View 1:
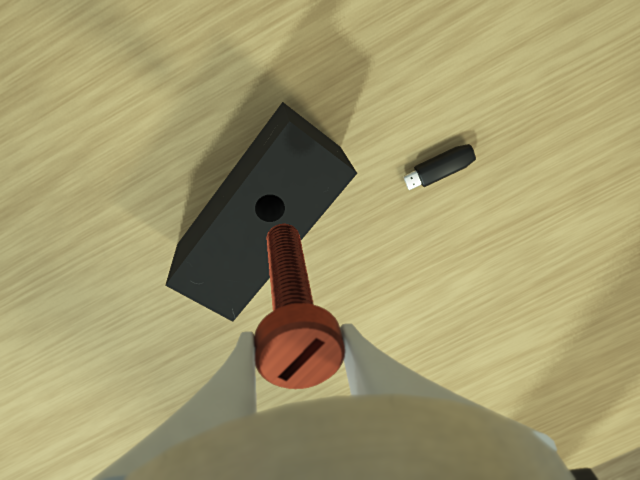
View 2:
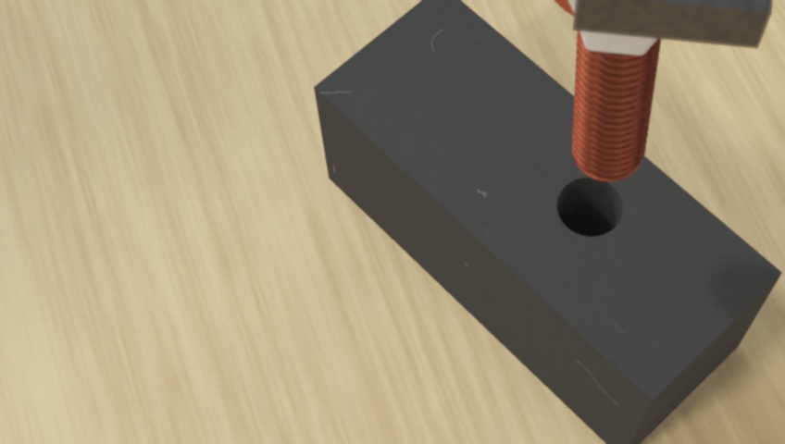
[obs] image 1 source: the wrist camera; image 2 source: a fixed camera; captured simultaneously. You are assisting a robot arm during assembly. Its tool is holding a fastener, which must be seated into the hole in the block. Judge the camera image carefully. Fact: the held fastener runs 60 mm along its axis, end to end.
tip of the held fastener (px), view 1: x=283, y=237
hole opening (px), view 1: x=270, y=208
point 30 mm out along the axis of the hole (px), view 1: x=273, y=241
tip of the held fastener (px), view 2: x=608, y=151
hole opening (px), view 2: x=589, y=206
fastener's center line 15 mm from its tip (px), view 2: x=612, y=104
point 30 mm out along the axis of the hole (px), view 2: x=608, y=126
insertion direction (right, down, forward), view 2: [0.03, 0.43, 0.90]
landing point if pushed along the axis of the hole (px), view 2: x=590, y=224
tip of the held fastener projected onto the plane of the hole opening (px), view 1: x=278, y=207
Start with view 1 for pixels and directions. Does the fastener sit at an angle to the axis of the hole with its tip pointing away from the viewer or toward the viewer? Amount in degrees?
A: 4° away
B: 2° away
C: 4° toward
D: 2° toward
C
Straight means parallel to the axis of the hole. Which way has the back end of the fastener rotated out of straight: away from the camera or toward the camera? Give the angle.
Away from the camera, 4°
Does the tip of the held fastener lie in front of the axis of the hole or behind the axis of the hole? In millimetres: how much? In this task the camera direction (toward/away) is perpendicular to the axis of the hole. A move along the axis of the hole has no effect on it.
0 mm
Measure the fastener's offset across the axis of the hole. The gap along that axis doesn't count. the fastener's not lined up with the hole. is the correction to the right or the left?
to the left
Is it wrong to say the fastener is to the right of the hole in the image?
No
